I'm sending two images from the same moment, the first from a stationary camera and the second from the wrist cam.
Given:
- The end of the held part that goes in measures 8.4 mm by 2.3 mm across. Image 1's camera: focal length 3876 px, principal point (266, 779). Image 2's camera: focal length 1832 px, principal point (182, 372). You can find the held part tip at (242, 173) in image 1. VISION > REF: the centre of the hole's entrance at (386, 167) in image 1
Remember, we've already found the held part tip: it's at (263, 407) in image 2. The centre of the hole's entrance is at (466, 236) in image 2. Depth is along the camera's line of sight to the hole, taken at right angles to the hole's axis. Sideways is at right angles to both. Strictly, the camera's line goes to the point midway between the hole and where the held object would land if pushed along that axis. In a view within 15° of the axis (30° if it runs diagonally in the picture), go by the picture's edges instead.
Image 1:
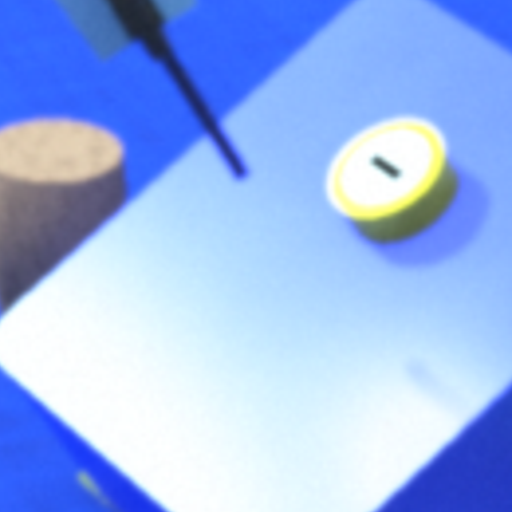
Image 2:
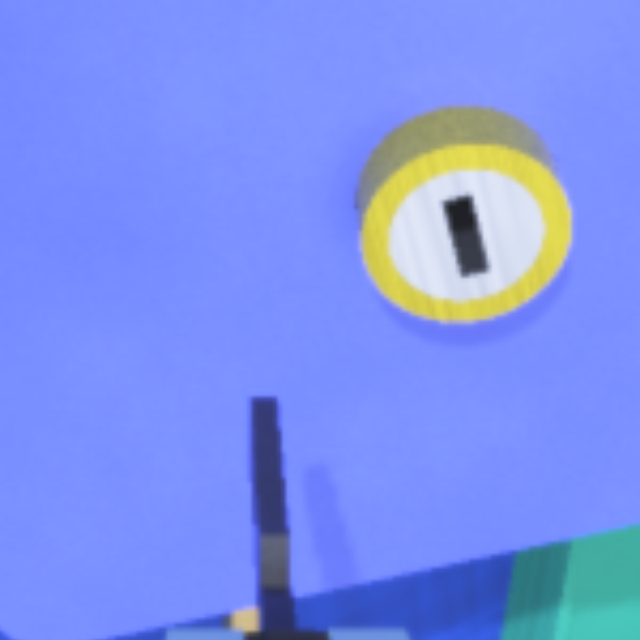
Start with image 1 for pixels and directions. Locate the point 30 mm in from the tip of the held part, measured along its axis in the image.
(161, 45)
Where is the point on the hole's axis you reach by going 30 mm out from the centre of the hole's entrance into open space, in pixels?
(308, 39)
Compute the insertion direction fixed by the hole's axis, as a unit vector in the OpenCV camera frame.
[0.42, 0.54, 0.73]
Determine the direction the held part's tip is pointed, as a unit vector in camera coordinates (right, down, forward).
[0.40, 0.52, 0.75]
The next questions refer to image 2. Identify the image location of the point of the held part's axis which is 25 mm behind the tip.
(276, 616)
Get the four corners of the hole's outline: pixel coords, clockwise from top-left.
(441, 201), (471, 193), (490, 270), (460, 278)
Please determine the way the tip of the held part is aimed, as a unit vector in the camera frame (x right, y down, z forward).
[0.00, -0.62, 0.78]
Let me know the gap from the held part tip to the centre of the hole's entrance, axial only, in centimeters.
1.89 cm
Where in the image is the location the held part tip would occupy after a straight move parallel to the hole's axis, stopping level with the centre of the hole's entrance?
(257, 286)
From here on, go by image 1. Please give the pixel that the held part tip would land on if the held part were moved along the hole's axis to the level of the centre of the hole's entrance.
(292, 251)
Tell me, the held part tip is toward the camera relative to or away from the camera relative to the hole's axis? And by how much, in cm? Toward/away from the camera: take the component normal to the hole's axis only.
Toward, 0.50 cm
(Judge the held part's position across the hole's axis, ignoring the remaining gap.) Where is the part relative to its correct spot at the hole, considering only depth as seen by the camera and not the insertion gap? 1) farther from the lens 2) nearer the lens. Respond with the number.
2
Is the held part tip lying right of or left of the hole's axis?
Left
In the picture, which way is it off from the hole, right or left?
left
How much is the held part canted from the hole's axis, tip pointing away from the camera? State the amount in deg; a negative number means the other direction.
2
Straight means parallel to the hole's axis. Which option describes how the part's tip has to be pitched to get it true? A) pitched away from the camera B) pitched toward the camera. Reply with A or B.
B
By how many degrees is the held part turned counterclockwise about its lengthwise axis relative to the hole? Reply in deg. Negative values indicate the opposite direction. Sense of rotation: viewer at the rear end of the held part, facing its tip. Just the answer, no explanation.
-17
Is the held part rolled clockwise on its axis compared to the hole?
Yes
